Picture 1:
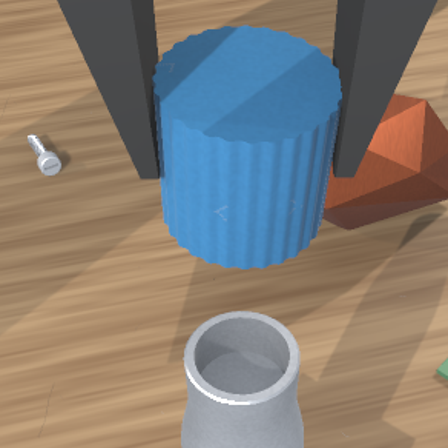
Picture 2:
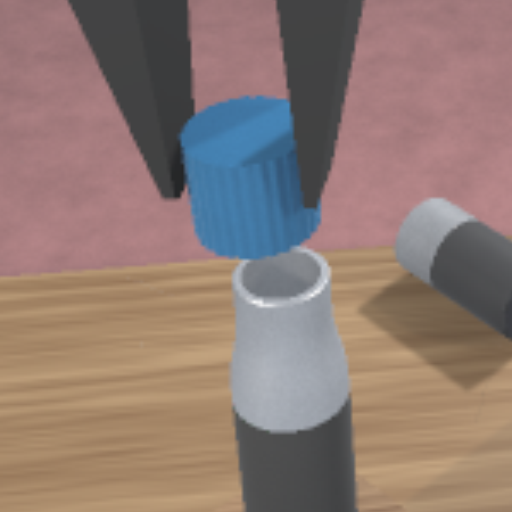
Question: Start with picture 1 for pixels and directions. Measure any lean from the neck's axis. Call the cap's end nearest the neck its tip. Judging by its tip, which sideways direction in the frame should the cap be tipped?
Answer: Right
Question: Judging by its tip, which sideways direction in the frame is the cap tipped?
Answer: Left
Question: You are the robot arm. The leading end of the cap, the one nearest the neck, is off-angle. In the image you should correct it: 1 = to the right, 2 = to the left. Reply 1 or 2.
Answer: 1
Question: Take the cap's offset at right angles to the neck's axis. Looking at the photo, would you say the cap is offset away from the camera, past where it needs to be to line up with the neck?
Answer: Yes
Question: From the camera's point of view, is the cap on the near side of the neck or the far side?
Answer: The far side.
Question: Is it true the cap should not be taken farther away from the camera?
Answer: Yes
